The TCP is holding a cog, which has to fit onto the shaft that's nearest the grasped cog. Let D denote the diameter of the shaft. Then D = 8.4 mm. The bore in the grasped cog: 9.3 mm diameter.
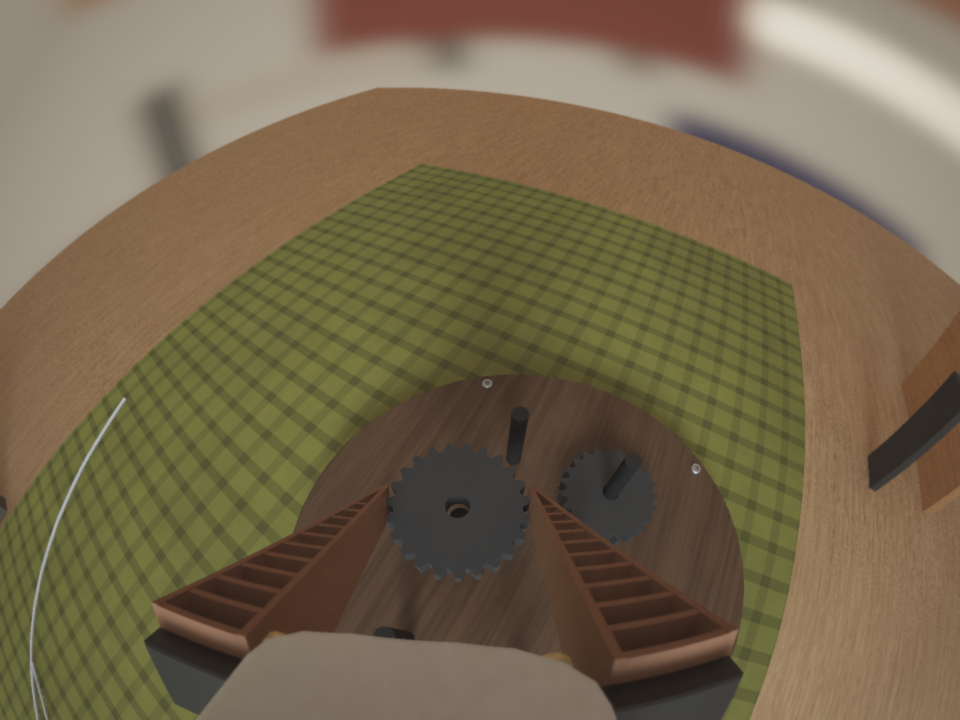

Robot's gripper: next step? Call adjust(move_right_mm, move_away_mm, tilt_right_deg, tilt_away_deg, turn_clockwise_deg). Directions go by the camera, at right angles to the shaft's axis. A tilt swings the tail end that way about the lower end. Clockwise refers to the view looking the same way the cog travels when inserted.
adjust(0.4, -0.1, 0, 0, 0)
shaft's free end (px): (460, 517)
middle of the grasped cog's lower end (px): (458, 514)
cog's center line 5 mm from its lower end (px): (458, 510)
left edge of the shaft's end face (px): (449, 518)
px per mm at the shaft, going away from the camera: 2.3
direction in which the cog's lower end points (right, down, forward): [0.00, 0.66, 0.75]
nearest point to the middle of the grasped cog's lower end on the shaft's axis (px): (459, 514)
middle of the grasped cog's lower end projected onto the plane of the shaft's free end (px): (459, 517)
